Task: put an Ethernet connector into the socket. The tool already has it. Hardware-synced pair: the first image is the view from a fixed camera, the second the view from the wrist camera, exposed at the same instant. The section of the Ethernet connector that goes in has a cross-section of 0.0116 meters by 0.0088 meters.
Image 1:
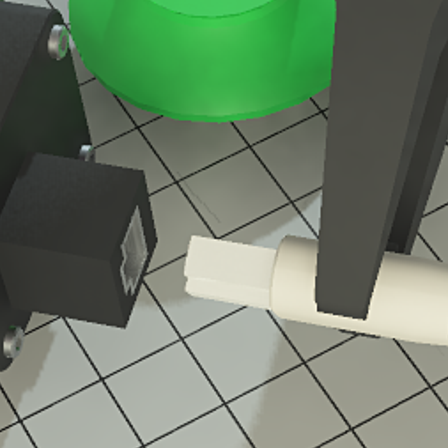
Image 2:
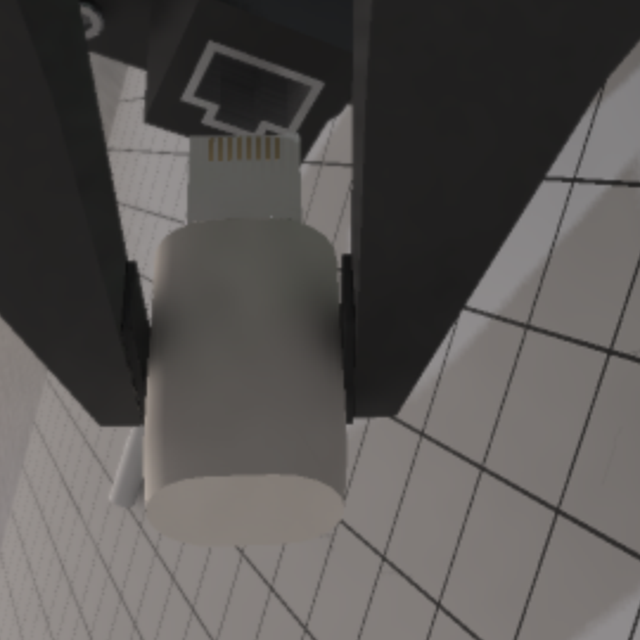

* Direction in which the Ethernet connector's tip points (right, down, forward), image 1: [-0.96, -0.17, 0.20]
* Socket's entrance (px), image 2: (252, 91)
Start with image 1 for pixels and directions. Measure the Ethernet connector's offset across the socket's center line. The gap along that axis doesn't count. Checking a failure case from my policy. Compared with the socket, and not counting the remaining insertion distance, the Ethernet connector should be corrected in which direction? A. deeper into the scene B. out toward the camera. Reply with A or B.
A
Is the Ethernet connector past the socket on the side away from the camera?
No
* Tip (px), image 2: (246, 157)
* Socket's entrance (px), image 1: (134, 250)
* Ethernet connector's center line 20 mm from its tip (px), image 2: (246, 298)
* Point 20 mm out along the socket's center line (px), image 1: (249, 270)
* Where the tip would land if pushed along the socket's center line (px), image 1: (133, 250)
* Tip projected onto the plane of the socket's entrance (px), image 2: (246, 92)
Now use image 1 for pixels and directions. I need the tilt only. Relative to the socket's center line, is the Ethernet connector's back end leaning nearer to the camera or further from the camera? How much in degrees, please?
0°
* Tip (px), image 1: (194, 260)
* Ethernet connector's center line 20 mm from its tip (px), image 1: (310, 281)
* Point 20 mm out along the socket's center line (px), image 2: (253, 219)
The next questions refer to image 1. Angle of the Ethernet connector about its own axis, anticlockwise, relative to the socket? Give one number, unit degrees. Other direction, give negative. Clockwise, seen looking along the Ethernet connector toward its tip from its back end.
26
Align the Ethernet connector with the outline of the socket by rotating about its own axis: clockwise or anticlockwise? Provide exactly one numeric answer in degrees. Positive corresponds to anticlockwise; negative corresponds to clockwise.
-26
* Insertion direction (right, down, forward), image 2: [-0.05, -0.83, 0.55]
